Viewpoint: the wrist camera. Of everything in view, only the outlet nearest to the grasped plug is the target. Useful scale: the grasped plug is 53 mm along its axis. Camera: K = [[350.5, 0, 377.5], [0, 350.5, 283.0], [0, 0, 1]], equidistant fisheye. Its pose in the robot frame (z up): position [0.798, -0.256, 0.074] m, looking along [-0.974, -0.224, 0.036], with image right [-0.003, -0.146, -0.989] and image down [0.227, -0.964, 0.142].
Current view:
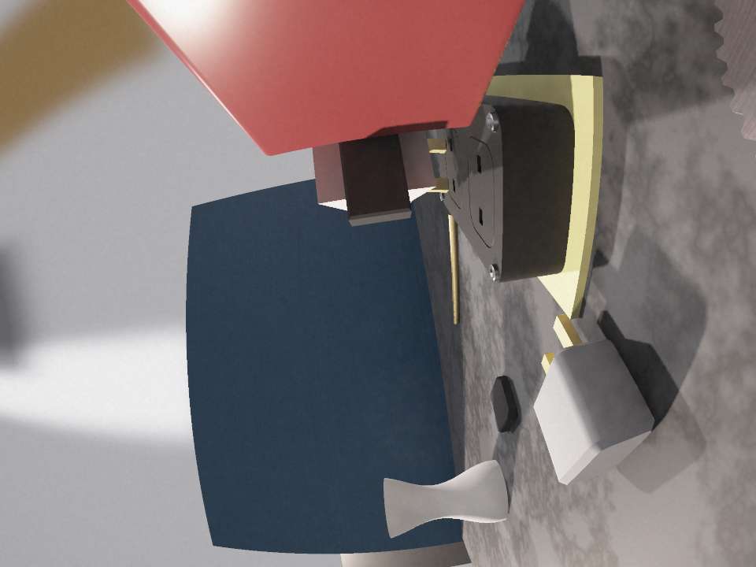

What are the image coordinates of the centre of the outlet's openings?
(452, 165)
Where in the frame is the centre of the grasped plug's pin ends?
(447, 165)
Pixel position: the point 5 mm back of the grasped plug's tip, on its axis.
(437, 165)
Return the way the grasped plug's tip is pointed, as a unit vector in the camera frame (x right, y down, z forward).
[1.00, 0.00, 0.02]
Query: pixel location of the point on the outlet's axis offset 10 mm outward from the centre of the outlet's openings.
(433, 167)
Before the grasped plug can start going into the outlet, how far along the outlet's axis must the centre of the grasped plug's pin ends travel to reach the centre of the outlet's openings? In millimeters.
3.1 mm
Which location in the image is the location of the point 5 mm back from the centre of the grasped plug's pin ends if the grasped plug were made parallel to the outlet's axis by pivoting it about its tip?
(437, 166)
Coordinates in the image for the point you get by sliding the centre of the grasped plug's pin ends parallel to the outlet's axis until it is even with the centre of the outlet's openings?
(452, 164)
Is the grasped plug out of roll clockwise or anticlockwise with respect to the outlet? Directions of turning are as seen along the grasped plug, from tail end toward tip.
anticlockwise
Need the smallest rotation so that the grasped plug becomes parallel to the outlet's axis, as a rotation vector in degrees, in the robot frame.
[8, -1, 0]
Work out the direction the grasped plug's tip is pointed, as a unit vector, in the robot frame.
[-0.02, -0.15, -0.99]
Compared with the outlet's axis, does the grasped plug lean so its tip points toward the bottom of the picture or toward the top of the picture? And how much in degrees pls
down, 9 degrees
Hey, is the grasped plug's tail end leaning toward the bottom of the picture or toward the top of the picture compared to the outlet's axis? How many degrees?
up, 9 degrees
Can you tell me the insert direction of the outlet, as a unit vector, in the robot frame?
[0.00, 0.00, -1.00]
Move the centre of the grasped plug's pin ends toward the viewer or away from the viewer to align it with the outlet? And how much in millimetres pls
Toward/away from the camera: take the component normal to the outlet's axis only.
Unclear from this view: probably between 5.0 mm toward and 5.0 mm away. A closer look or another angle would help.
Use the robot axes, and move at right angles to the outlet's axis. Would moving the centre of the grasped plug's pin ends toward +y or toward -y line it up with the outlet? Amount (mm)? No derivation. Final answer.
-y, 0.3 mm
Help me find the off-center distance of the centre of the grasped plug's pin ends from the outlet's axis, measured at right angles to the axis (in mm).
0.9 mm
